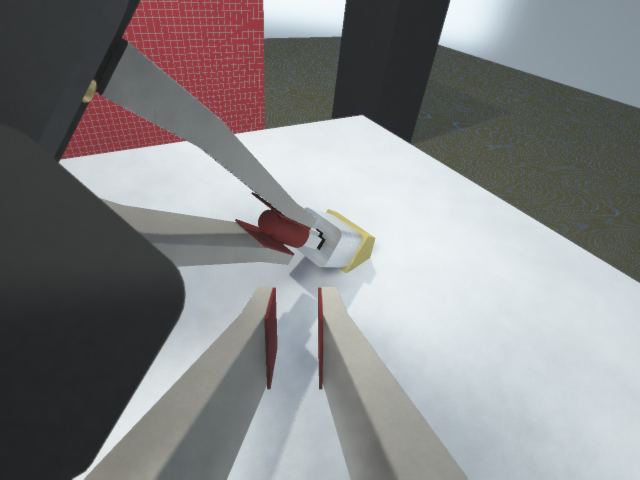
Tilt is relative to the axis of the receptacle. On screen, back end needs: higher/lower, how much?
Lower, 7°

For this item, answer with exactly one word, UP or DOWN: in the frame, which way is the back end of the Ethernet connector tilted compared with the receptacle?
UP
